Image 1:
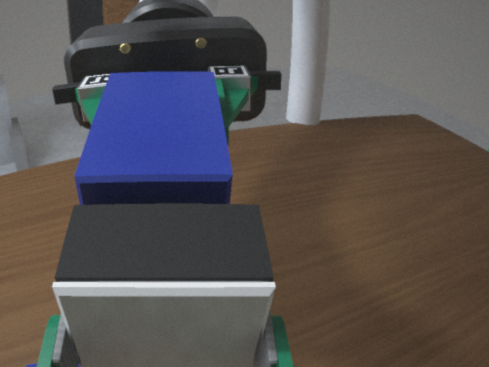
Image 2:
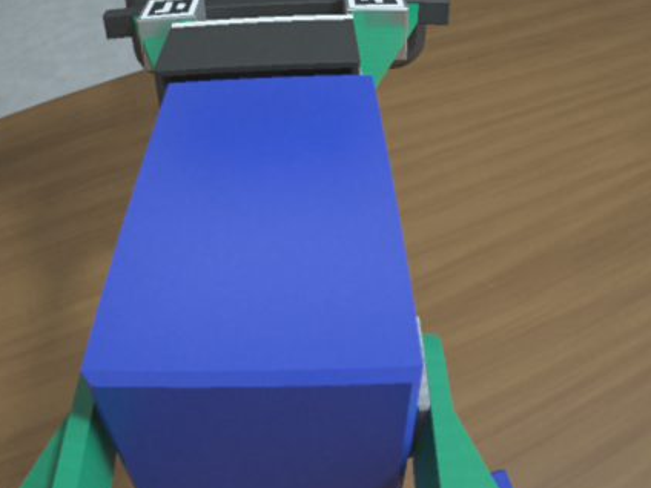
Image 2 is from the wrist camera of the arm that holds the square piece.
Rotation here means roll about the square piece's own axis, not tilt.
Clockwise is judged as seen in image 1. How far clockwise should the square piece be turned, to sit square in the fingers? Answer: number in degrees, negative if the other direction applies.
-4

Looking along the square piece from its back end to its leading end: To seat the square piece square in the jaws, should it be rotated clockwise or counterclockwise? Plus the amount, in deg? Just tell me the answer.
Clockwise, 4°
